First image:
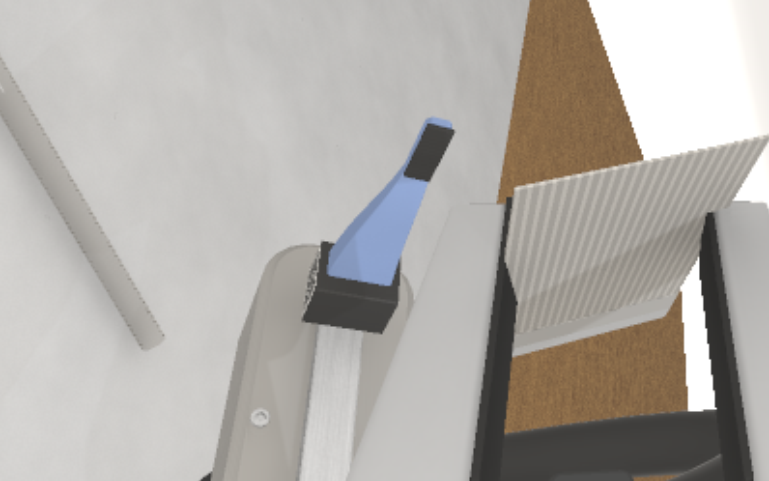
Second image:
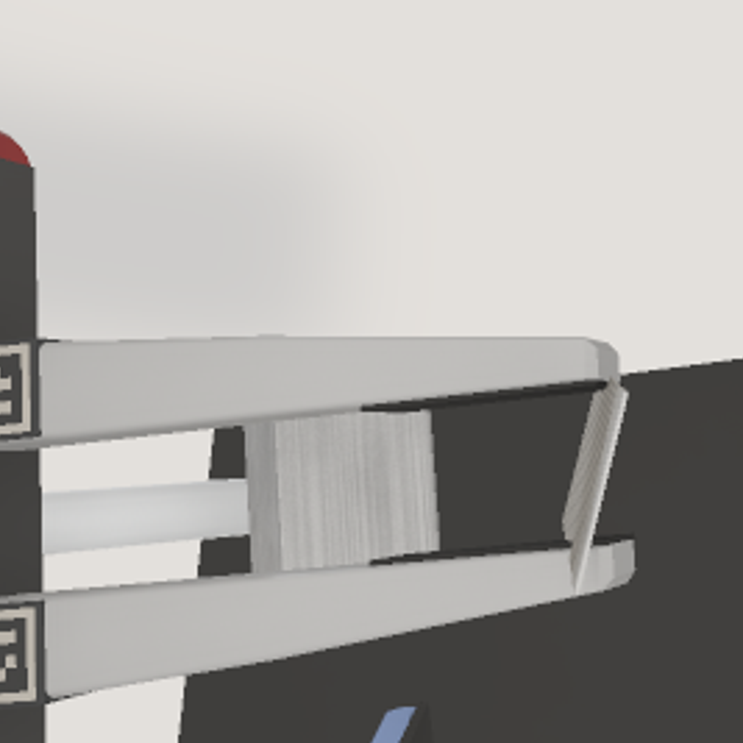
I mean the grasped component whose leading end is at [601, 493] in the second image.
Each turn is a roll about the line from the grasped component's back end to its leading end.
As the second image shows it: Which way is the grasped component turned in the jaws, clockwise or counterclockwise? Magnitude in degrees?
clockwise, 17.6 deg

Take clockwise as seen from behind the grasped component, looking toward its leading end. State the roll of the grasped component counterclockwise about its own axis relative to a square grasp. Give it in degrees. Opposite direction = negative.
17.6
